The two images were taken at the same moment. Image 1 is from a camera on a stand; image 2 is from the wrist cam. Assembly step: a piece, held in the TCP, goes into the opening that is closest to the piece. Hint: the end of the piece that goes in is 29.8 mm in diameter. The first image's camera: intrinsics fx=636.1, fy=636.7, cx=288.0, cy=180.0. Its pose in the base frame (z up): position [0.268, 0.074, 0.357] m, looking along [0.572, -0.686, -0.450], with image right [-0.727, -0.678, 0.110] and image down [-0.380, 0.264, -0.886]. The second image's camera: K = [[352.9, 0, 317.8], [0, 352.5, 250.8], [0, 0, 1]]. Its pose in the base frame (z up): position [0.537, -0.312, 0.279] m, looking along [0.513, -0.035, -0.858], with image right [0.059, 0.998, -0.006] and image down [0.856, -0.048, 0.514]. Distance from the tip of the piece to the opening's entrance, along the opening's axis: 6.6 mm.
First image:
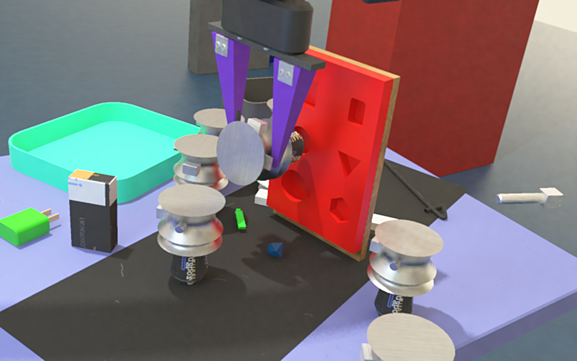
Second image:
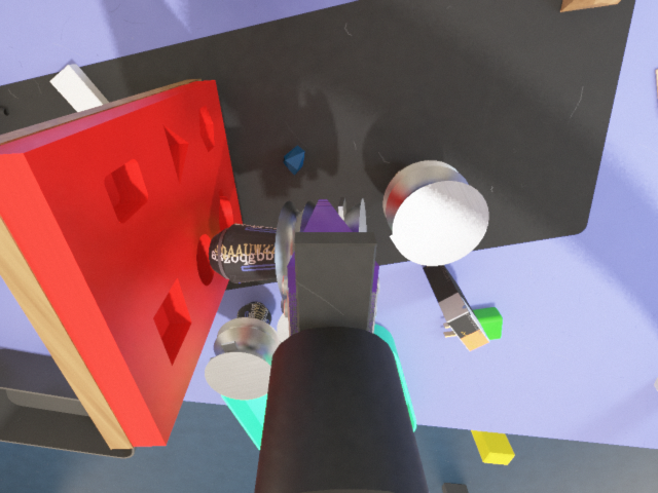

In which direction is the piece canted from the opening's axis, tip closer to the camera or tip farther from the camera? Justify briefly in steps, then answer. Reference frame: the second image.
If it were straight, the piece would be seen about 72° from end-on
It's seen about 63° from end-on
Its rear end leans 72 - 63 = 9° closer to the camera, so its tip points farther from the camera
Final answer: farther
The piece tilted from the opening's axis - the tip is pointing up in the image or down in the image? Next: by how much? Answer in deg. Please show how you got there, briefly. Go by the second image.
Tip at [217, 253]
30 mm back along its center line: [266, 253]
If it were straight, that would be at [268, 251]
The difference has a component of 2.3 px down in the image
At about 1.74 px/mm, that's 2.3 / 1.74 = 1.3 mm
Its rear end leans asin(1.3 / 30) = 2° that way, so its tip points up in the image
Final answer: 2 degrees up
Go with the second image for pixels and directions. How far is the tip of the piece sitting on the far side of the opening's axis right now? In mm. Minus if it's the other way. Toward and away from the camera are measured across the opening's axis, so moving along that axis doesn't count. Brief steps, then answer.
The second image: tip at [217, 253], opening at [206, 260]
The first image: tip at [296, 145], opening at [299, 140]
Let g be the gap along the axis, d the offset away from the second image's camera, and s the offset downward in the second image
s ≈ -3.5 mm
In the second image it looks 6.4 mm out along the axis: 0.94 g + 0.34 d = 6.4
In the first image it looks 3.4 mm across the axis (down is positive): 0.43 d - 0.91 s = 3.4
Solving: g = 6.6 mm, d = 0.5 mm
Final answer: 0.5
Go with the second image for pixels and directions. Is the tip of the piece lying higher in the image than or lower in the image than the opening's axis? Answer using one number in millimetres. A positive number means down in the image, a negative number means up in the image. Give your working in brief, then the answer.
Tip at [217, 253], opening at [206, 260]
Gap along the axis ≈ 6.6 mm
Pushed straight in, it lands at [206, 254]
Its miss has a component of 6.0 px up in the image
Scale that way ≈ 1.72 px/mm
Offset = 6.0 / 1.72 = 3.5 mm
Final answer: -3.5
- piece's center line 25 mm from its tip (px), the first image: [280, 147]
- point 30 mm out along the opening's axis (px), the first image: [278, 147]
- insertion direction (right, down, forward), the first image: [0.68, -0.26, 0.69]
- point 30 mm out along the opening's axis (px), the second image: [257, 257]
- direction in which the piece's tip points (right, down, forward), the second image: [-0.98, 0.00, 0.20]
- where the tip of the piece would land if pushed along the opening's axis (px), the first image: [300, 143]
